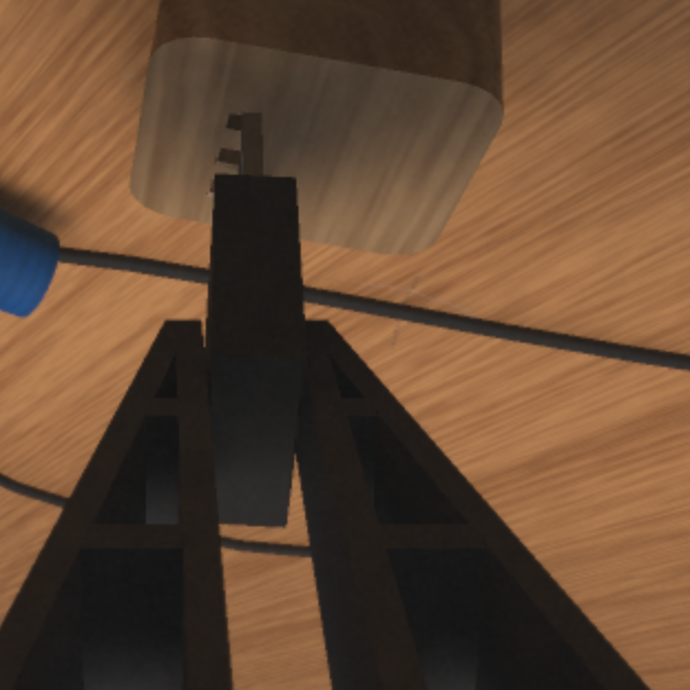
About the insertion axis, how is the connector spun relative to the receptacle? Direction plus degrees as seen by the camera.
CCW 6°
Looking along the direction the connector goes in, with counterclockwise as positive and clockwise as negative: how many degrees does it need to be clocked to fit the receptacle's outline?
-6°
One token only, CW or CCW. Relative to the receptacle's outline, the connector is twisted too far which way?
CCW
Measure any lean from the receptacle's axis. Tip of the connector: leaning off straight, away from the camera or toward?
Away
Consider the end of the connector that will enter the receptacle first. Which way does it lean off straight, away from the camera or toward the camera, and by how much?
Away from the camera, 19°
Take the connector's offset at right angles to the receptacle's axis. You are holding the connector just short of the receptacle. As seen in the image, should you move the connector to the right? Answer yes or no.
No
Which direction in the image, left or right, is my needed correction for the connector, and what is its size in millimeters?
Left, 2 mm
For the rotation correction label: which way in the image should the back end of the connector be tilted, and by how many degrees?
Left, 4°
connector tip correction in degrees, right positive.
4
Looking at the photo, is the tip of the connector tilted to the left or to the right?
To the left.
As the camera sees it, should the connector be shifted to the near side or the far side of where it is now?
the far side
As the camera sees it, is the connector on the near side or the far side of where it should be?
the near side
